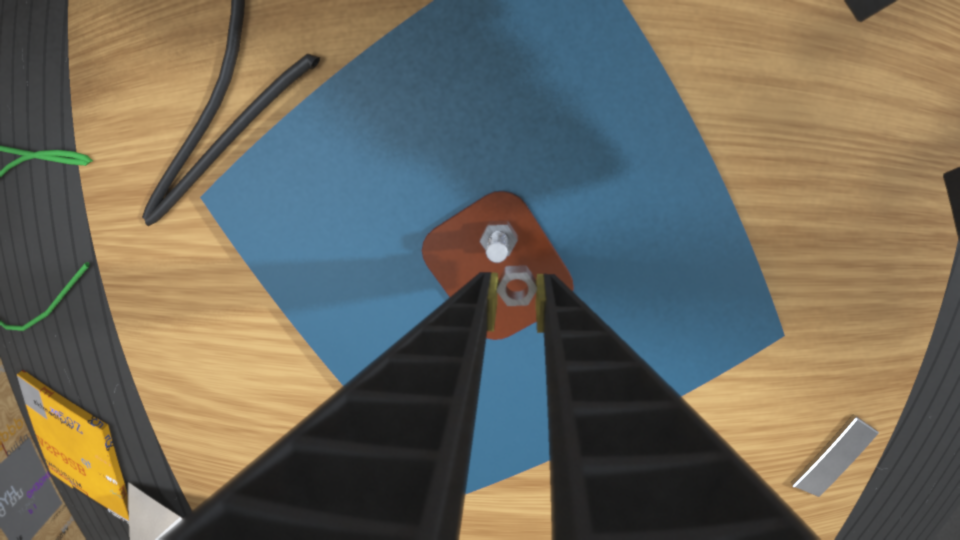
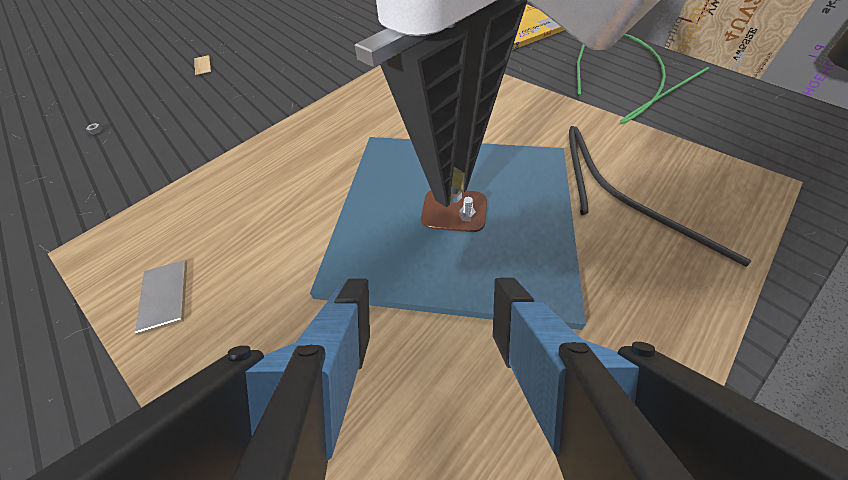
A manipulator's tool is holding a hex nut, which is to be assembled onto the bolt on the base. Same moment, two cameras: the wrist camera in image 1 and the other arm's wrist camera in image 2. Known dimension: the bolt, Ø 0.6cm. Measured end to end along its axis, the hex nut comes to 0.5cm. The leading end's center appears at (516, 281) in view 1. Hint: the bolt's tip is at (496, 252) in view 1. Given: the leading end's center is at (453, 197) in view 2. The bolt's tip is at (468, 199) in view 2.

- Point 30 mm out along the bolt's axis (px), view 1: (489, 297)
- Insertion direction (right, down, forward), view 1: [0.08, -0.35, 0.94]
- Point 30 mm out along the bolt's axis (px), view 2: (470, 163)
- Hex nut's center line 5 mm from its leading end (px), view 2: (453, 191)
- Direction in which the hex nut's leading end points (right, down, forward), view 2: [0.09, 0.62, 0.78]
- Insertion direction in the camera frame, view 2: [0.04, 0.61, 0.79]
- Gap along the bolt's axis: 2 mm
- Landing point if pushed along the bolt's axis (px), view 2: (453, 199)
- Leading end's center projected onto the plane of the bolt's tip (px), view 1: (516, 279)
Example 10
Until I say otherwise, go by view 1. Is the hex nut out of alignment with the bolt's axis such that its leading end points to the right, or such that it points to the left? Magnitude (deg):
2 degrees left
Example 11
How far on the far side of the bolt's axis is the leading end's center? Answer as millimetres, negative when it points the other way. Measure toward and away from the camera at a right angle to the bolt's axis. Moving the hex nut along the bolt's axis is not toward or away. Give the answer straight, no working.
7
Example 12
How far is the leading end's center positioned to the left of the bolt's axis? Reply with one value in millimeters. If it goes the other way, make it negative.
-6
